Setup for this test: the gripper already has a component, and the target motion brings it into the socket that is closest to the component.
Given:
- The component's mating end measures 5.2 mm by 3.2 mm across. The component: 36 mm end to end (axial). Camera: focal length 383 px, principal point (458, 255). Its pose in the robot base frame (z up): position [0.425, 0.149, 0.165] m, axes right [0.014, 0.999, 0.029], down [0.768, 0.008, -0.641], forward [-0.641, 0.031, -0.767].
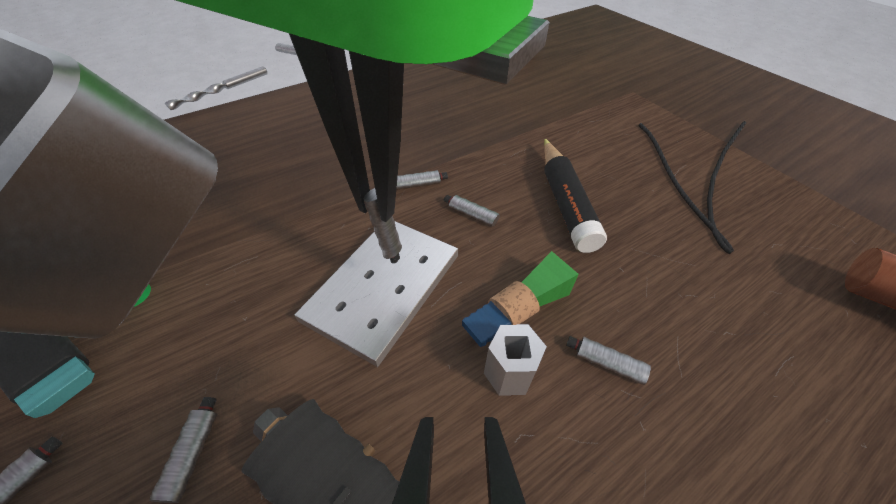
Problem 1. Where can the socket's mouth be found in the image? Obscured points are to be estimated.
(399, 289)

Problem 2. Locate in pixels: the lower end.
(395, 259)

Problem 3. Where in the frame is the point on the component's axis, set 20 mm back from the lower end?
(384, 226)

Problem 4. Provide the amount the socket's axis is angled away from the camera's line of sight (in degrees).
35

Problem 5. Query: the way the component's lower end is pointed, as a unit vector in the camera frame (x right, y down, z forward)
[0.12, 0.71, 0.70]

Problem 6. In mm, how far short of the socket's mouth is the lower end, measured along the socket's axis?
24 mm

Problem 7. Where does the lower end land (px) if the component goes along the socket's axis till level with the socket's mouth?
(400, 289)

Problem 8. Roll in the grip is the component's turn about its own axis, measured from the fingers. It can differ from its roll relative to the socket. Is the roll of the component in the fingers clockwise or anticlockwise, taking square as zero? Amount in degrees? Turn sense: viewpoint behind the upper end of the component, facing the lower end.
Can't tell exactly from this view: probably between 8° clockwise and 20° anticlockwise. A closer look or another angle would help.

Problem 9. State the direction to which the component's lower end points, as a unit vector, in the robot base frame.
[0.10, 0.14, -0.98]

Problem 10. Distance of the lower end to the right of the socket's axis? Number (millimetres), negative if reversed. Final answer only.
0

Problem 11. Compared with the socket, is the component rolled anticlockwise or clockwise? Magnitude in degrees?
Hard to tell from this view: probably between 18° clockwise and 10° anticlockwise. A closer look or another angle would help.

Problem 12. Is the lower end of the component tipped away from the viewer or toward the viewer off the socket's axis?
toward

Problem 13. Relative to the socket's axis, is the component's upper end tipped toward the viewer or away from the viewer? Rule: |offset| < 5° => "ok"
away

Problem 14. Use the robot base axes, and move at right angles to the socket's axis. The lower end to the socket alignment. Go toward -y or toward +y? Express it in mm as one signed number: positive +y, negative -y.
0

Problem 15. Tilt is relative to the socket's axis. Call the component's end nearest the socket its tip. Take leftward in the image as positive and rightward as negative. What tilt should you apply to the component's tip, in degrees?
7°

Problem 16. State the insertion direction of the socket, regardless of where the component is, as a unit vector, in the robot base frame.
[0.00, 0.00, -1.00]

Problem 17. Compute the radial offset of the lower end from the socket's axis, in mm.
0
